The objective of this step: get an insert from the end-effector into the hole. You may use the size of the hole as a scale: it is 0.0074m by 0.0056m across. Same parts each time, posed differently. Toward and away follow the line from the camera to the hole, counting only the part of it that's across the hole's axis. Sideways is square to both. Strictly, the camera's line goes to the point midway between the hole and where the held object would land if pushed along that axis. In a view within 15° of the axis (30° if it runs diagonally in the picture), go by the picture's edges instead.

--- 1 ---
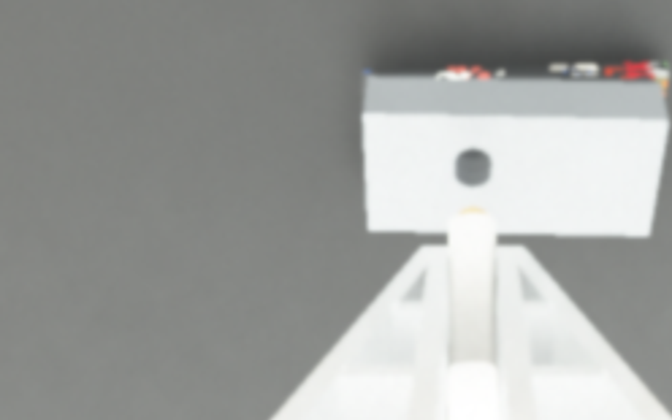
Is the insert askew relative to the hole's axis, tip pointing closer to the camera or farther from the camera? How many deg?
0.0°
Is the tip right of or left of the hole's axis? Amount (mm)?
Left, 0.1 mm
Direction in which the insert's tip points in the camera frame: [0.00, -0.67, 0.74]

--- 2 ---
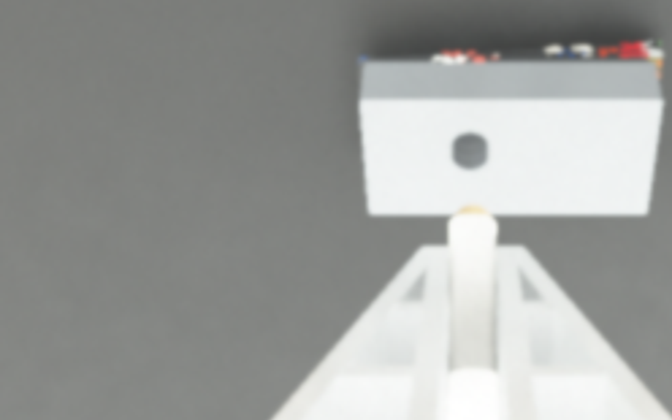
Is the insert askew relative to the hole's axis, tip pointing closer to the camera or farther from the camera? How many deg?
Closer, 0.5°
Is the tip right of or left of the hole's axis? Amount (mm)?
Right, 0.3 mm
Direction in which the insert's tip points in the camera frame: [0.00, -0.70, 0.71]

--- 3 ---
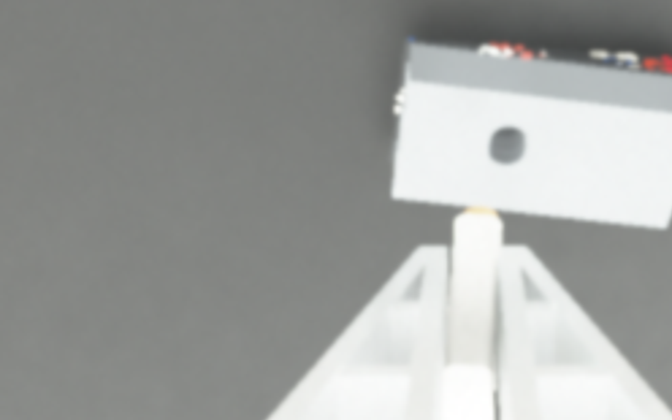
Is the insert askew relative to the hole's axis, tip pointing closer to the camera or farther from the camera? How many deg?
Farther, 0.7°
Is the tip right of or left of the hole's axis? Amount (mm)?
Left, 4.1 mm
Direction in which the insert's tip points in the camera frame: [0.05, -0.69, 0.73]

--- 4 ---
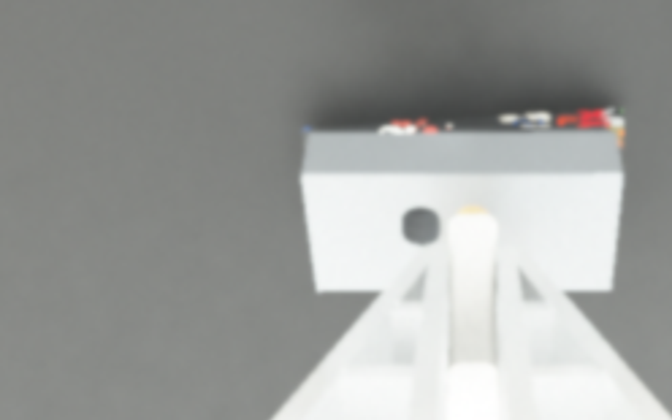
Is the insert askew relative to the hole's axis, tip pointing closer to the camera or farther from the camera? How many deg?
0.0°
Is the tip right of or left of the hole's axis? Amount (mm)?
Right, 7.2 mm
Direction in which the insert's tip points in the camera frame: [0.00, -0.68, 0.74]

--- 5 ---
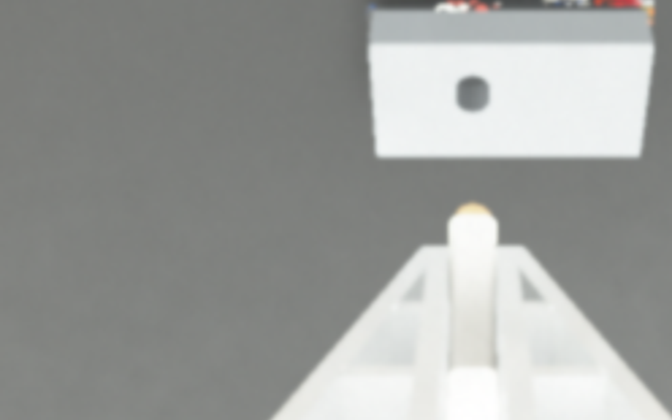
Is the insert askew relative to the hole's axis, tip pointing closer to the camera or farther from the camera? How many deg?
0.0°
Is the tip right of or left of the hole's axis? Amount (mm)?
0.0 mm
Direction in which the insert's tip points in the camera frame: [0.00, -0.69, 0.72]

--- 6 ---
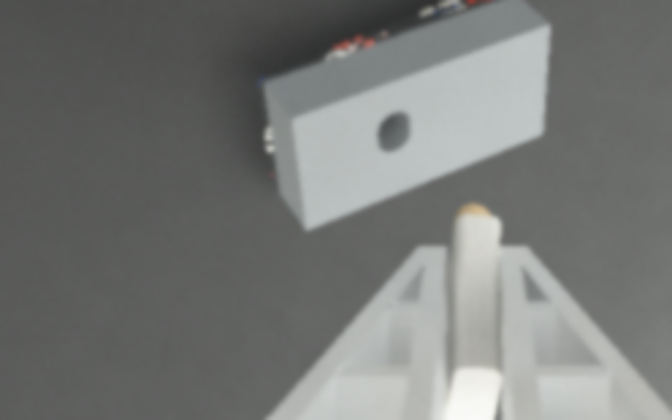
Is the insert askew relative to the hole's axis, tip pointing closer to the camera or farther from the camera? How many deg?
Farther, 18.0°
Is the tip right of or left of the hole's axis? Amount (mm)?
Right, 0.1 mm
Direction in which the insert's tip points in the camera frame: [0.00, -0.69, 0.72]

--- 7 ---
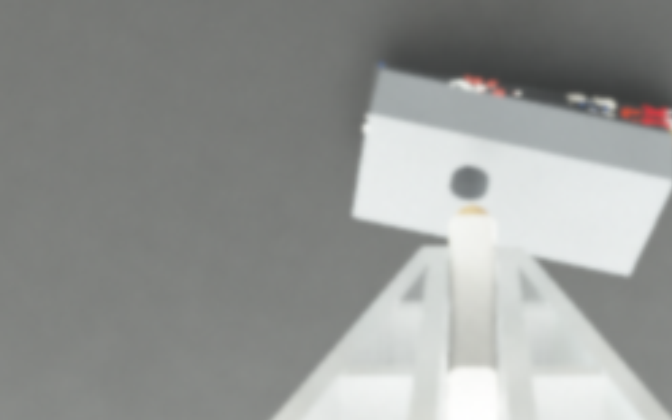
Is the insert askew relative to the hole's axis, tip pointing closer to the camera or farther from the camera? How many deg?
Farther, 6.3°
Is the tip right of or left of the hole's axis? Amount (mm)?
Right, 1.3 mm
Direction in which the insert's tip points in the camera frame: [0.00, -0.69, 0.72]

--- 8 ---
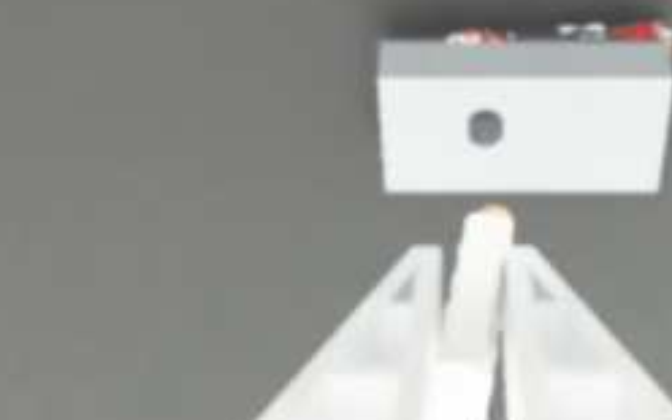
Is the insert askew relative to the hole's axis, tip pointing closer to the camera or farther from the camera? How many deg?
Farther, 1.3°
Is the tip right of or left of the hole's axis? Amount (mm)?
Right, 1.2 mm
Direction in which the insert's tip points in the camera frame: [0.15, -0.67, 0.72]
